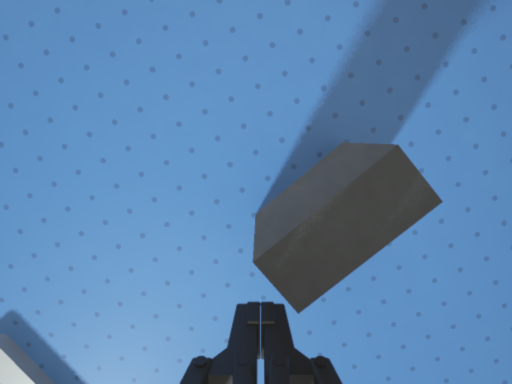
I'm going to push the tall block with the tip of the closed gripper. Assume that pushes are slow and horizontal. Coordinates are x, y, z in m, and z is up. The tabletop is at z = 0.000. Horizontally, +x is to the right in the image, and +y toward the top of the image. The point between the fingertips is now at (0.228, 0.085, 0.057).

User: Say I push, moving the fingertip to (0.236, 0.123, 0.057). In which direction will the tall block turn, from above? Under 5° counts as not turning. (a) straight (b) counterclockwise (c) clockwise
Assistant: c

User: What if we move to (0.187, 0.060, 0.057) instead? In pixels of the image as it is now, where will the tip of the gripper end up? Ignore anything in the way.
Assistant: (175, 366)

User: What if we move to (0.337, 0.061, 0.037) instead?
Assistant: (463, 342)

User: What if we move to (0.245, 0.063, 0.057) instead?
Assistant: (294, 360)

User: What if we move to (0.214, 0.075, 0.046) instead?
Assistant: (232, 325)

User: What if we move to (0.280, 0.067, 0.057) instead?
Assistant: (368, 353)
